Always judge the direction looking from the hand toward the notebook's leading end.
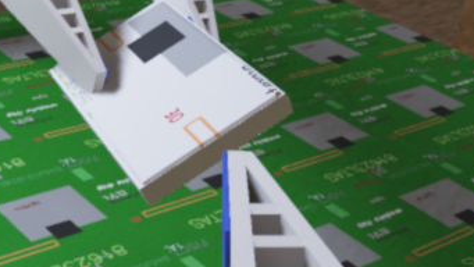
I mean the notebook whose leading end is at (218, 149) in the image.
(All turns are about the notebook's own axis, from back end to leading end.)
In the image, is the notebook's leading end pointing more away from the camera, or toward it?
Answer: Toward
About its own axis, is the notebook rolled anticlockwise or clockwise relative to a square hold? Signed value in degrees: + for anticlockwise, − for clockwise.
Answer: -28
